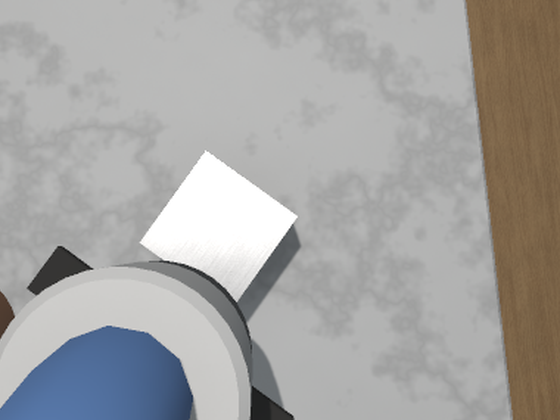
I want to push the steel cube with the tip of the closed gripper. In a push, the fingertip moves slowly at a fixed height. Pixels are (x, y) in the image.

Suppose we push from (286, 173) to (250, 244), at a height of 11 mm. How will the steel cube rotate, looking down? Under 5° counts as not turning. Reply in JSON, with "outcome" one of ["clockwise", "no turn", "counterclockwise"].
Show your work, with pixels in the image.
In the image, it goes mostly down.
The center of mass is at (221, 230).
The push's line passes right of the center of mass.
Pushing down, right of the center of mass, turns it clockwise.
Answer: {"outcome": "clockwise"}
